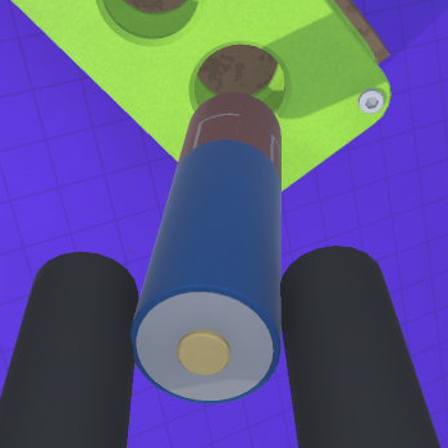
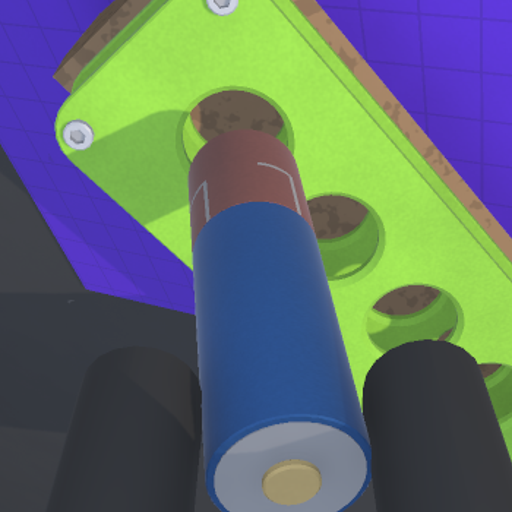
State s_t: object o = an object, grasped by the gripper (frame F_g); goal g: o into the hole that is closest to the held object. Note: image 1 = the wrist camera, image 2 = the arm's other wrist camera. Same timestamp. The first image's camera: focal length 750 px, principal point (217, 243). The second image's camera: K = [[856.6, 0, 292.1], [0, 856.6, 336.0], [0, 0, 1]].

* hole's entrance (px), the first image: (240, 90)
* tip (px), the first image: (234, 137)
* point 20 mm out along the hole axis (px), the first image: (245, 132)
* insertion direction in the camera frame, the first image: [-0.02, -0.57, 0.82]
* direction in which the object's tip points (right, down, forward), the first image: [0.07, -0.51, 0.86]
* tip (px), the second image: (243, 179)
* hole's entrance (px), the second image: (235, 144)
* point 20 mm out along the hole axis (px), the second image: (231, 193)
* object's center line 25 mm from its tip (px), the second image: (257, 265)
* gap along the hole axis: 18.4 mm
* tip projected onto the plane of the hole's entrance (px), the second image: (245, 135)
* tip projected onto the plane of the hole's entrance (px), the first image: (230, 98)

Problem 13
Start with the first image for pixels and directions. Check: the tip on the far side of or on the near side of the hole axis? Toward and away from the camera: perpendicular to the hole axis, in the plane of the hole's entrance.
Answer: far side

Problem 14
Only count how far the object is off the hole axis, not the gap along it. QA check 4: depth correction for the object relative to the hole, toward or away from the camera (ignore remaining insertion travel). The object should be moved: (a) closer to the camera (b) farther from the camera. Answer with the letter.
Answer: a

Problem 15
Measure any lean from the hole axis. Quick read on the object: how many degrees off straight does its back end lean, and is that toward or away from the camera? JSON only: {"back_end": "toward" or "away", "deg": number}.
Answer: {"back_end": "toward", "deg": 4}

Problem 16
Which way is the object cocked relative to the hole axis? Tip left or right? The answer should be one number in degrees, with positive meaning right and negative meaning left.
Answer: 5

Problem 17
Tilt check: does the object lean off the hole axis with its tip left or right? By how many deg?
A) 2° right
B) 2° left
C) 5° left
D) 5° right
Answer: D

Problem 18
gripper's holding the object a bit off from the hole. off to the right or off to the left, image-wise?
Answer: to the left

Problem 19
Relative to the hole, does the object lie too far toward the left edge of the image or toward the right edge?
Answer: It lies too far toward the left edge.

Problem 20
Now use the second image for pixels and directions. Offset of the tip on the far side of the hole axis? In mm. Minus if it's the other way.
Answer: -1.9

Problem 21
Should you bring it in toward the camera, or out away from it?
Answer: Out away from it

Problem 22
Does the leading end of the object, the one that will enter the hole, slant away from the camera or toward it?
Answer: toward

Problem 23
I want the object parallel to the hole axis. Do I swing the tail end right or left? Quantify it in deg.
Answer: 6° left

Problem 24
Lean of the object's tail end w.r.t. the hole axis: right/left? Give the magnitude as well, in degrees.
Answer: 6° right

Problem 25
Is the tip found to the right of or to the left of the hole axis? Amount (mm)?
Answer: 1.9 mm right

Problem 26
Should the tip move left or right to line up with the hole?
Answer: left
